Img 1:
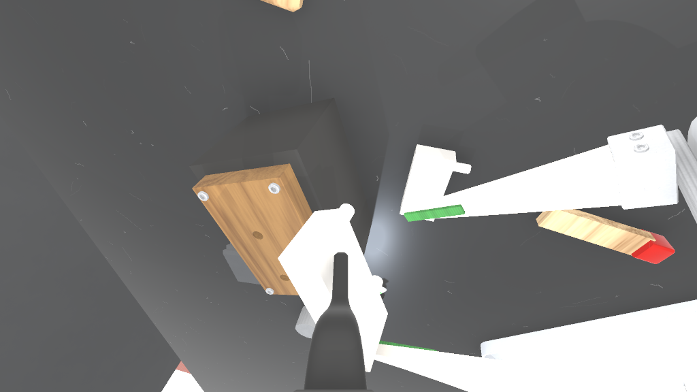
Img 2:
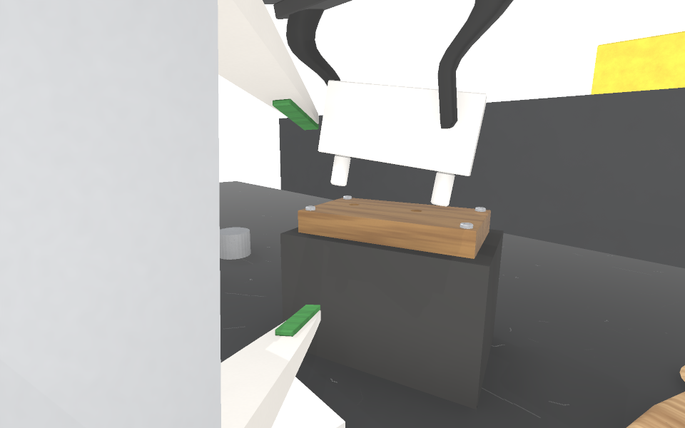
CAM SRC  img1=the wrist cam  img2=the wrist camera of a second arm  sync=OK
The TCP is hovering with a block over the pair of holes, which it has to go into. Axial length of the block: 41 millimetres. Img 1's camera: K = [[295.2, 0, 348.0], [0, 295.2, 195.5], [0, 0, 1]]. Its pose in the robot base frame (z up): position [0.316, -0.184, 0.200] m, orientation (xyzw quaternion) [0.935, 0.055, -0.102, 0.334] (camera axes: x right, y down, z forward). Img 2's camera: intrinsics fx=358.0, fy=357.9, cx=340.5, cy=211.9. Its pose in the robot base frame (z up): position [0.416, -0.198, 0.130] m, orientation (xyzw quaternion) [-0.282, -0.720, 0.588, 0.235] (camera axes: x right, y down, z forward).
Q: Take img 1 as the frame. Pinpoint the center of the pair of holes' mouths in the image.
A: (272, 257)
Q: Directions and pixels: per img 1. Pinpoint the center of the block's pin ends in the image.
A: (363, 246)
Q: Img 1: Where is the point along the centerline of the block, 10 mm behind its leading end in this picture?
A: (356, 261)
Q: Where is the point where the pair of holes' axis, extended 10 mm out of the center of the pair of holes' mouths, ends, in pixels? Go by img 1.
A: (265, 270)
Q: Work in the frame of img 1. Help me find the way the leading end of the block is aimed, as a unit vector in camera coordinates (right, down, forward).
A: [0.35, -0.52, 0.78]
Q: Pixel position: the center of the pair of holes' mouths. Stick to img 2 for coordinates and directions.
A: (383, 207)
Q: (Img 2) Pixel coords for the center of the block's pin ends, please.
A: (386, 194)
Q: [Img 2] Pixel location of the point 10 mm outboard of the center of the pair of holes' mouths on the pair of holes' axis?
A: (384, 191)
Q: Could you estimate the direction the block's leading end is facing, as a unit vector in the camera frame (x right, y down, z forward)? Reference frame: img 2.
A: [-0.16, 0.97, 0.16]
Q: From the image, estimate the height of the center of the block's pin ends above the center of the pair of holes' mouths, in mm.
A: 20.5
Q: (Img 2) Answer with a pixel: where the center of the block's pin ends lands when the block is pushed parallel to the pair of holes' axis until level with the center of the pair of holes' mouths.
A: (384, 243)
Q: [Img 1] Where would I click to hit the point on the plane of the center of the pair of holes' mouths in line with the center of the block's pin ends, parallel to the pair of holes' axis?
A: (370, 217)
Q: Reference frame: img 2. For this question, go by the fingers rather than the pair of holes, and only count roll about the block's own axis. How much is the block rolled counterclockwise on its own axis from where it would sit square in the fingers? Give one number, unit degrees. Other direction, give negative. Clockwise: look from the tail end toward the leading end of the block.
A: 23
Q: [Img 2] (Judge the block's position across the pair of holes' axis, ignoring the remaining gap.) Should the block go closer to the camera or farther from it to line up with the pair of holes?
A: Farther
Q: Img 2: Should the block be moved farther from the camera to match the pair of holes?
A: Yes
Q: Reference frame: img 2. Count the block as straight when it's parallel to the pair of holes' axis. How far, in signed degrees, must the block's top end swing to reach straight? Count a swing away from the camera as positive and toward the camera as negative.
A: -3°
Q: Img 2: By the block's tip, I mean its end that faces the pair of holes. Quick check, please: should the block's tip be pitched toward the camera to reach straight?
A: No
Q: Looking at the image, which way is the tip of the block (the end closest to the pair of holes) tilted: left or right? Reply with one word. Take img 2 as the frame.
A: left
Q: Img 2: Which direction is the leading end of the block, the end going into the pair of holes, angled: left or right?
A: left
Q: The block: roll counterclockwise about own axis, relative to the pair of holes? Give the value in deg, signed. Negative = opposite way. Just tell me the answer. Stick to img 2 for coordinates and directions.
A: 6
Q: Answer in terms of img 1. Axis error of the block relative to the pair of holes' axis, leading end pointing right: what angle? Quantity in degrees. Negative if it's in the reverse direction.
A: 9
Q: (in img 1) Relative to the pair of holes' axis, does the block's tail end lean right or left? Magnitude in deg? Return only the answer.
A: 9° left
